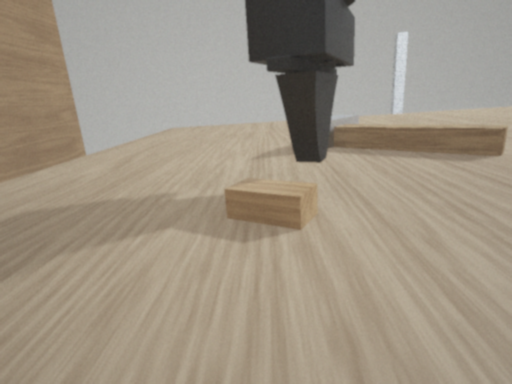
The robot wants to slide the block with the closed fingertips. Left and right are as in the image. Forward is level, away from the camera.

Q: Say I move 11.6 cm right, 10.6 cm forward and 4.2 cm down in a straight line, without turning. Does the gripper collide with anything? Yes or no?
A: Yes
